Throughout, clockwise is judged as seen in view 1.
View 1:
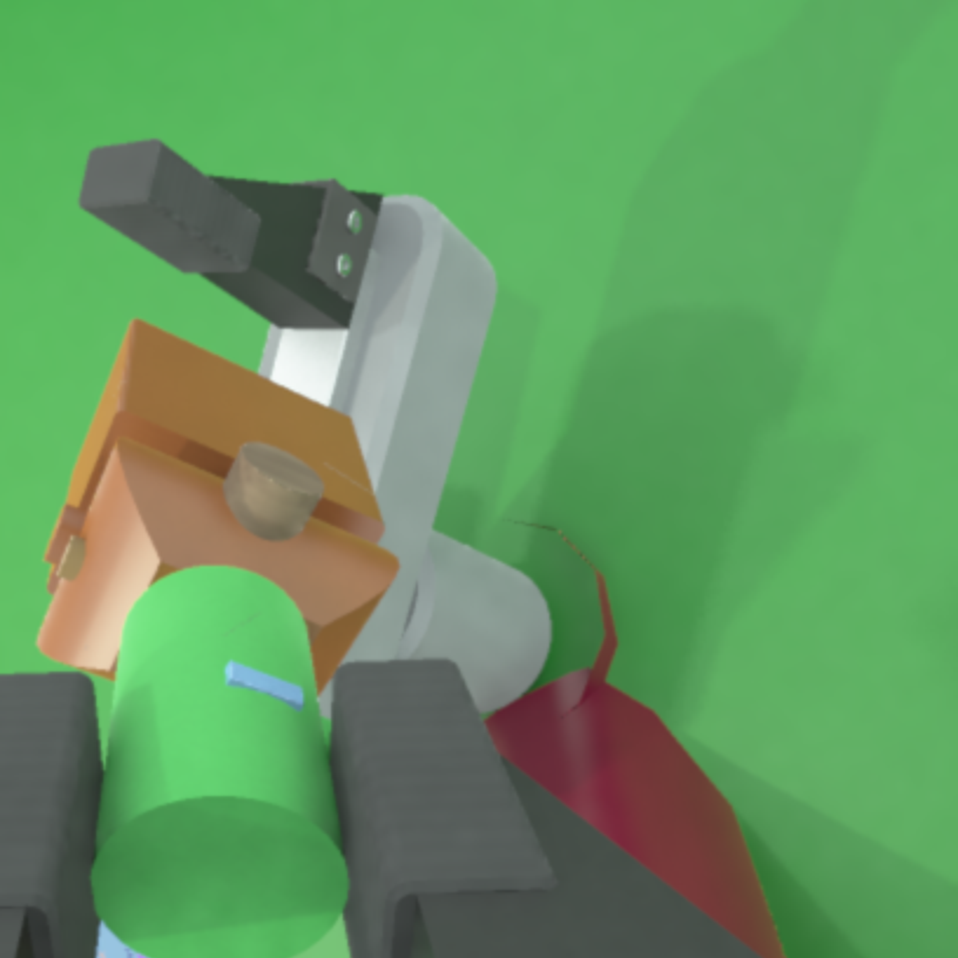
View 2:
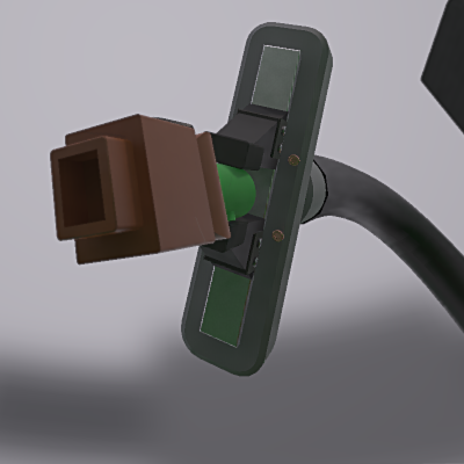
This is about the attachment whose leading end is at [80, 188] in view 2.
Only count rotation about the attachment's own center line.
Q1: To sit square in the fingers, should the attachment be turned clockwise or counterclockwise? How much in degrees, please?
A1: Counterclockwise, 26 degrees
